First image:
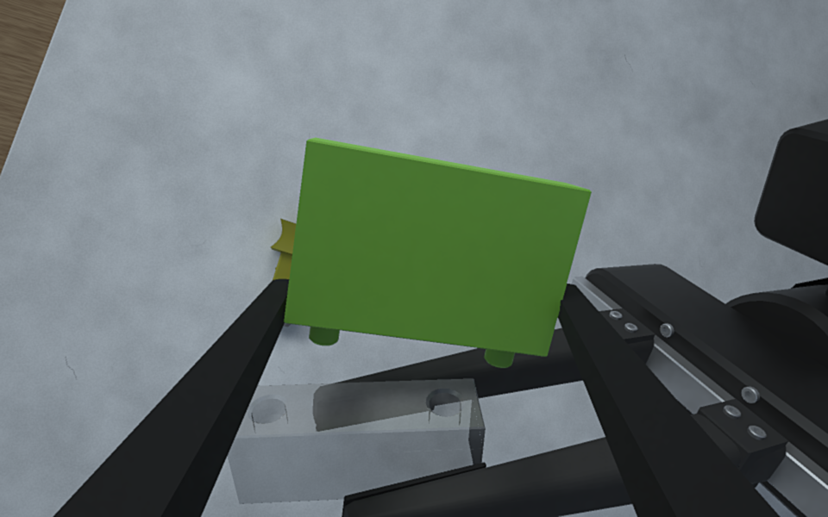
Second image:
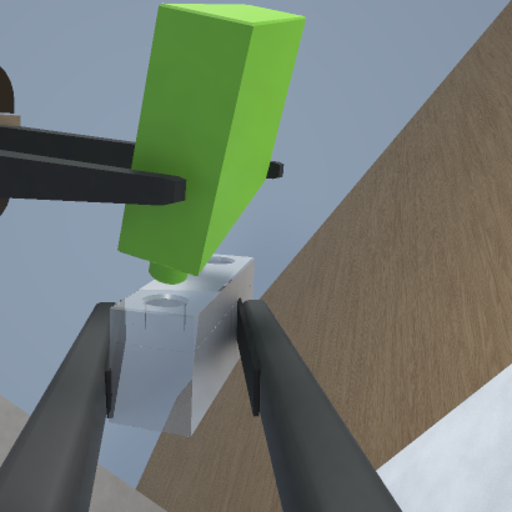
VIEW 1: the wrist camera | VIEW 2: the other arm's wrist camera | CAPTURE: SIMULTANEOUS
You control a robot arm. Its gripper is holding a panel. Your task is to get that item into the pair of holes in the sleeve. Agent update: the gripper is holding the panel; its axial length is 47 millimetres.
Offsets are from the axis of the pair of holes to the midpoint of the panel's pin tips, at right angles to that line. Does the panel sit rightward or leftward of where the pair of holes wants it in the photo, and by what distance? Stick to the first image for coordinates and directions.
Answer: Rightward, 14.0 mm
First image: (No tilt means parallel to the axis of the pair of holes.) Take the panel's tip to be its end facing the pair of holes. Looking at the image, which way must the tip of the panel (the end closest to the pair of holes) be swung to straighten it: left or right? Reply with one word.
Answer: right
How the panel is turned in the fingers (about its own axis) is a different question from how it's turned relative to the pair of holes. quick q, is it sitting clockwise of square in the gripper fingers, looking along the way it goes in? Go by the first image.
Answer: no
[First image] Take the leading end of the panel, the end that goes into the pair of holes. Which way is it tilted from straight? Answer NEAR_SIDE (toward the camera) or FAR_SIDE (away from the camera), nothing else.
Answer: NEAR_SIDE
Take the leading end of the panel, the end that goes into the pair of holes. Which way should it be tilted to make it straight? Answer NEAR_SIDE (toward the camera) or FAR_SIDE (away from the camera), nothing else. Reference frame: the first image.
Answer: FAR_SIDE
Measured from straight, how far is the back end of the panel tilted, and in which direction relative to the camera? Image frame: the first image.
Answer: 13°, away from the camera
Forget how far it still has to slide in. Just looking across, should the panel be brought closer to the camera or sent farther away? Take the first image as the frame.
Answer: closer
